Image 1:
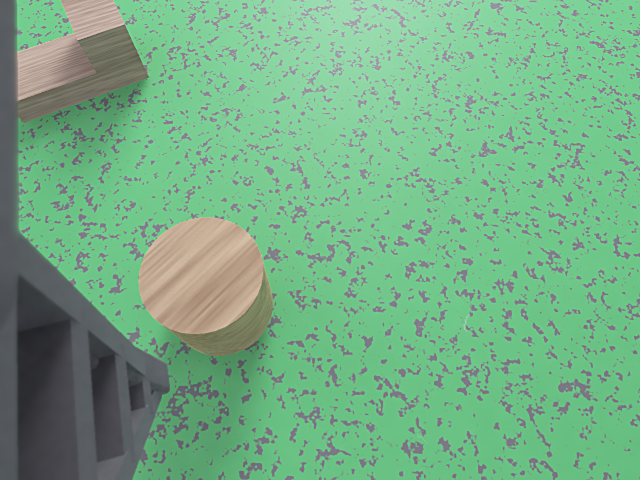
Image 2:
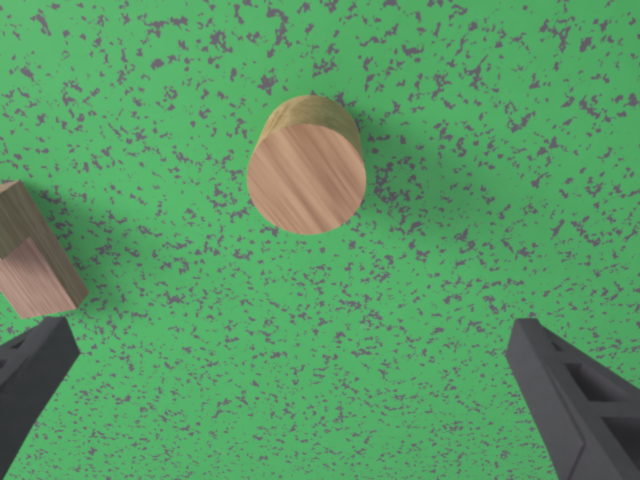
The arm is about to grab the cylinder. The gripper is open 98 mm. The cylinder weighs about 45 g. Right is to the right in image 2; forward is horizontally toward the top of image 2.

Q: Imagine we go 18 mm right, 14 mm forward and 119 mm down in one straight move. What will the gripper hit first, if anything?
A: Nothing
